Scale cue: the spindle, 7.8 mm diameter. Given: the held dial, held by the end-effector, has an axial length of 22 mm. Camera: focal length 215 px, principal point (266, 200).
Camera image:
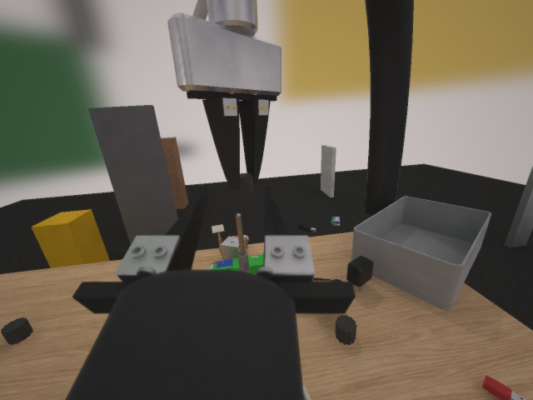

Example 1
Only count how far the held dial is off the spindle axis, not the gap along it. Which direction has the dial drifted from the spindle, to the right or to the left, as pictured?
It has drifted to the right.

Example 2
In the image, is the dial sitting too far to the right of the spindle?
Yes
